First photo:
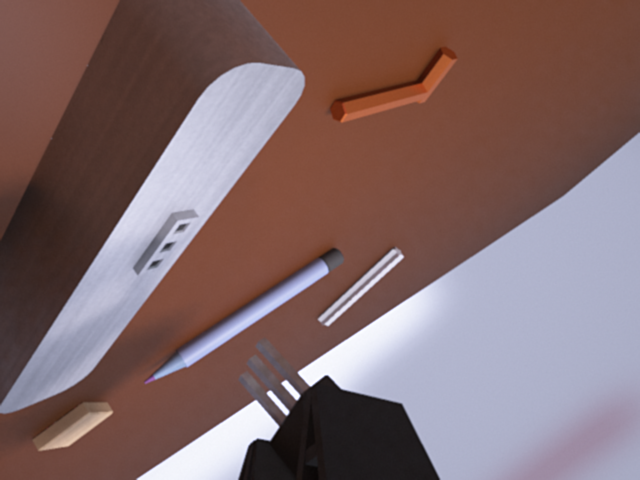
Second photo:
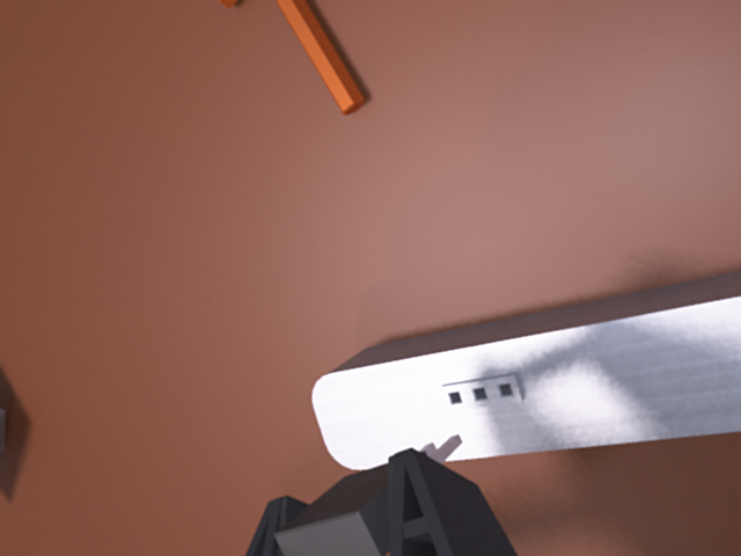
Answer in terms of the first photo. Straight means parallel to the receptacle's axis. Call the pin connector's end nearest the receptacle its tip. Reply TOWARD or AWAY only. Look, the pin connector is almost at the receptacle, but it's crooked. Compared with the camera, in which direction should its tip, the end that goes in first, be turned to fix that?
TOWARD

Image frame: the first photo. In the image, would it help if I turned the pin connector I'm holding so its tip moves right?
Yes
